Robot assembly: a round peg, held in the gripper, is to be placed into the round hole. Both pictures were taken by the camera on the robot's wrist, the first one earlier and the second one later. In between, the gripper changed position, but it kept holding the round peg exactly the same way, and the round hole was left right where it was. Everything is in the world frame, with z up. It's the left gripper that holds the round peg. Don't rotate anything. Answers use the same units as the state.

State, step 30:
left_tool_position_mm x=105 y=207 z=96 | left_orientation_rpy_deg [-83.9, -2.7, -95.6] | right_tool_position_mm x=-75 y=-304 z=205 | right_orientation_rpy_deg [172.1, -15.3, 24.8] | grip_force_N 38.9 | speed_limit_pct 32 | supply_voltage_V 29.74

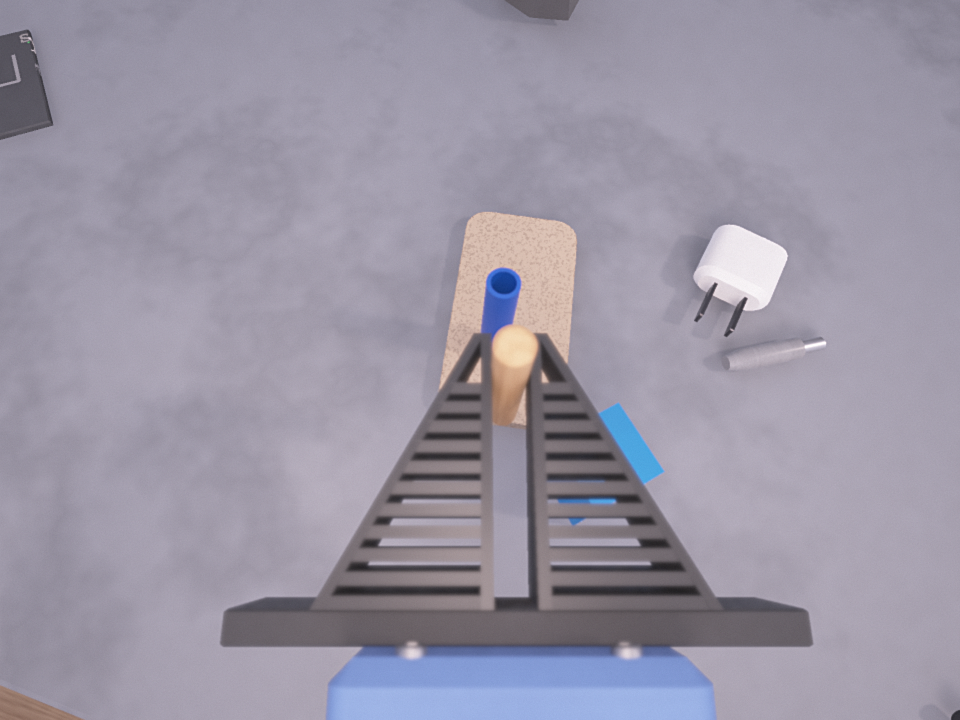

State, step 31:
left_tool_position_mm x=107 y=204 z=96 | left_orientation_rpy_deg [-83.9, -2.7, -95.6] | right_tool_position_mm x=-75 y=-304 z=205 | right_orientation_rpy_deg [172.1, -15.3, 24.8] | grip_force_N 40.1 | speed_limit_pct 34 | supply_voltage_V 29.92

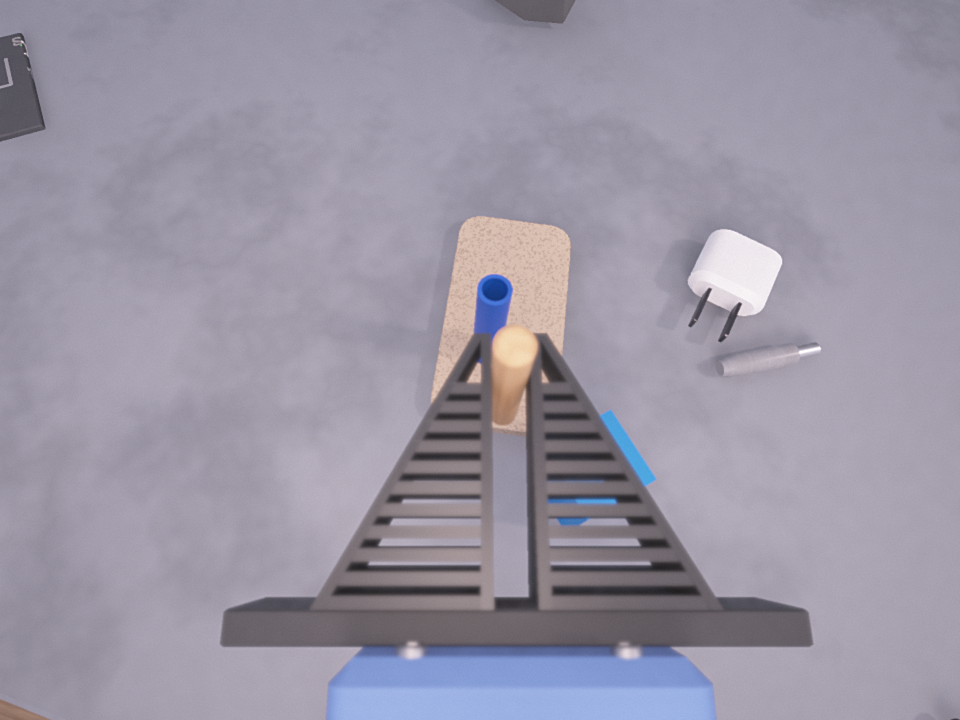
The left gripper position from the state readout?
x=107 y=204 z=96

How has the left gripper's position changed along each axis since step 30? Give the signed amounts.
x=2 y=-3 z=0

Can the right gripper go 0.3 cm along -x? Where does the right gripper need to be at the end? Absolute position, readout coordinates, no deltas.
x=-78 y=-304 z=205
